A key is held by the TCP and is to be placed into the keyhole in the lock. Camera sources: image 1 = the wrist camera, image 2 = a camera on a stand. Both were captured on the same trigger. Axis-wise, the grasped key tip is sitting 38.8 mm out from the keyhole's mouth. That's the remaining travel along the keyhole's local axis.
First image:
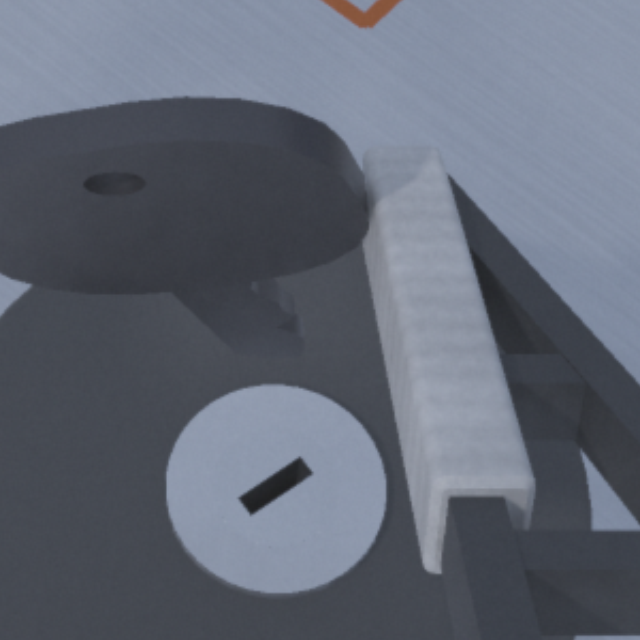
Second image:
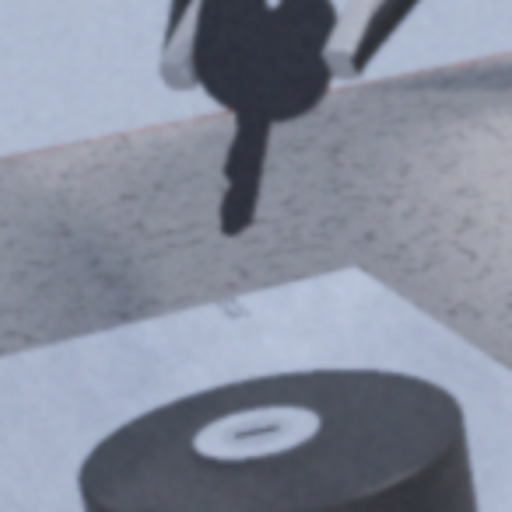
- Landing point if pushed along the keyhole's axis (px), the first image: (269, 500)
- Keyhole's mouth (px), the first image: (275, 485)
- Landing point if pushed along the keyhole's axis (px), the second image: (264, 428)

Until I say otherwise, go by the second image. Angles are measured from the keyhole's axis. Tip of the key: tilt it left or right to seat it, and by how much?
Right by 19°

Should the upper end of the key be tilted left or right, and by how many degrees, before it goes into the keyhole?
Left, 19 degrees
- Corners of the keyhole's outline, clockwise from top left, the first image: (237, 498), (300, 456), (314, 473), (251, 516)
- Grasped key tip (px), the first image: (287, 347)
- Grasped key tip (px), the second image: (229, 234)

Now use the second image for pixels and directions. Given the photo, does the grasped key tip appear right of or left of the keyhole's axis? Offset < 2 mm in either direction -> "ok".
ok
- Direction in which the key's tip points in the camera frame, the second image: [-0.18, 0.96, 0.23]
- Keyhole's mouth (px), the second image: (256, 432)
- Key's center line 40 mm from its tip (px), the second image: (267, 26)
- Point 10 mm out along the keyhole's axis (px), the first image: (280, 451)
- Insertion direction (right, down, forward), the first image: [0.02, 0.47, 0.88]

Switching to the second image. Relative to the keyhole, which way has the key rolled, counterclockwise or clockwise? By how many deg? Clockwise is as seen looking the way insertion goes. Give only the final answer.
Clockwise, 34°
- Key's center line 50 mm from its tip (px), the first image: (89, 136)
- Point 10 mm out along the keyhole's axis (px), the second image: (248, 382)

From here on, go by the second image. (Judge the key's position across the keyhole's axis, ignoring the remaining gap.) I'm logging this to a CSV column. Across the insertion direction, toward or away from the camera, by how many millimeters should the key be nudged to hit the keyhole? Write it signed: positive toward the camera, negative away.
1

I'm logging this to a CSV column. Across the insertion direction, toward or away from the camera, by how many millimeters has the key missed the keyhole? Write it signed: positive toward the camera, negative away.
-1

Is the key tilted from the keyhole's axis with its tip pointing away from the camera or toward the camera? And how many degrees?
Away, 2°

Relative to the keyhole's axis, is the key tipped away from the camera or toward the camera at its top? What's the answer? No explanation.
Toward
